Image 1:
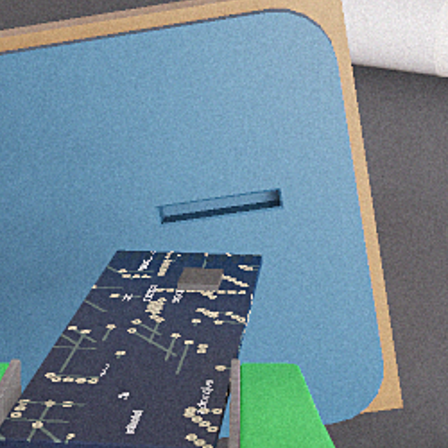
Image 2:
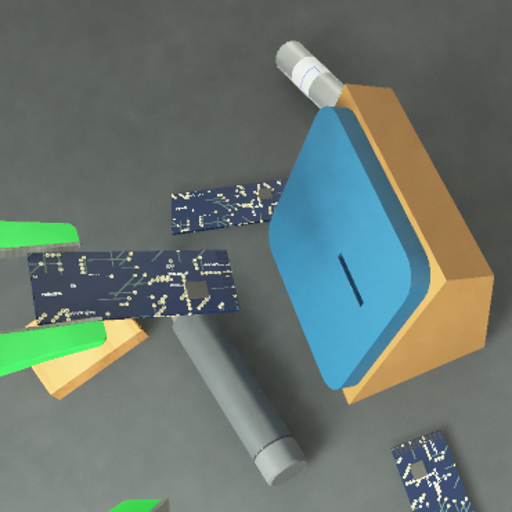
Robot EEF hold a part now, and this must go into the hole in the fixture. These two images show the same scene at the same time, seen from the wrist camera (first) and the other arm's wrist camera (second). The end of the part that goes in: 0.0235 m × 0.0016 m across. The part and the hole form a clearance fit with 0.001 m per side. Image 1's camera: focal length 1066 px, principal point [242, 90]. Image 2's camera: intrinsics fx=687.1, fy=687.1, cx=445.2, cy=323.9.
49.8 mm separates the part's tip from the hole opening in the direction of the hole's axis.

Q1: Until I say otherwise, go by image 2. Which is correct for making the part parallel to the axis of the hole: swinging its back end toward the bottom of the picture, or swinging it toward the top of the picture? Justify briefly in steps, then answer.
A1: Tip at [232, 280]
50 mm back along its center line: [73, 286]
If it were straight, that would be at [75, 293]
The difference has a component of 7.1 px toward the top of the picture
At about 3.25 px/mm, that's 7.1 / 3.25 = 2.2 mm
Its back end leans asin(2.2 / 50) = 3° that way, so its tip points toward the bottom of the picture
So: Down
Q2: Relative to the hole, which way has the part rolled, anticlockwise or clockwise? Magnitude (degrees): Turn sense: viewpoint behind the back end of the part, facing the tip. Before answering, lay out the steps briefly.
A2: Across its tip, its midline runs from [226, 250] to [239, 310]
Matched to the hole, that would run from [224, 253] to [241, 307]
So it's rolled about 9° clockwise
So: Clockwise, 9 deg
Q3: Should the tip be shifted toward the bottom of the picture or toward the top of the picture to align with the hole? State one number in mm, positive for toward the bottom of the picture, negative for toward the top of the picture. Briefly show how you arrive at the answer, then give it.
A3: Tip at [232, 280], hole at [349, 279]
Gap along the axis ≈ 49.8 mm
Pushed straight in, it lands at [354, 269]
Its miss has a component of 9.0 px toward the top of the picture
Scale that way ≈ 2.51 px/mm
Offset = 9.0 / 2.51 = 3.6 mm
So: 3.6
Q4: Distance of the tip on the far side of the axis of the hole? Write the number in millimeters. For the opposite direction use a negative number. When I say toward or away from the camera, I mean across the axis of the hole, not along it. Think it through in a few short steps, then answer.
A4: Image 2: tip at [232, 280], hole at [349, 279]
Image 1: tip at [189, 256], hole at [219, 207]
Let g be the gap along the axis, d the offset away from image 2's camera, and s the offset downward in image 2
s ≈ -3.6 mm
In image 2 it looks 40.6 mm out along the axis: 0.87 g + 0.5 d = 40.6
In image 1 it looks 8.8 mm out along the axis: 0.29 g + 0.94 d + 0.17 s = 8.8
Solving: g = 49.7 mm, d = -5.3 mm
So: -5.3
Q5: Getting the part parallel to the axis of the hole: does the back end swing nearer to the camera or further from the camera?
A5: Nearer
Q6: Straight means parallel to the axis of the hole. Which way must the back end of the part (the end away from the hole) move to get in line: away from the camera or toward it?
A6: Toward it
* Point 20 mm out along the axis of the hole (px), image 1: [211, 237]
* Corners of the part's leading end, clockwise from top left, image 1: [117, 249], [262, 254], [262, 264], [117, 259]
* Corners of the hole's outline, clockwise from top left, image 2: [339, 251], [362, 302], [359, 307], [336, 256]
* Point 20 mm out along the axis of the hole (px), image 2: [304, 283]
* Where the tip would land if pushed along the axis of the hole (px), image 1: [213, 179]
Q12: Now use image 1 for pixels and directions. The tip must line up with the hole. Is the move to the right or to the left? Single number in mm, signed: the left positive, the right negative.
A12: -2.8
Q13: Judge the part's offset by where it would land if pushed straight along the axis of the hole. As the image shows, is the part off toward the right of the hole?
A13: No
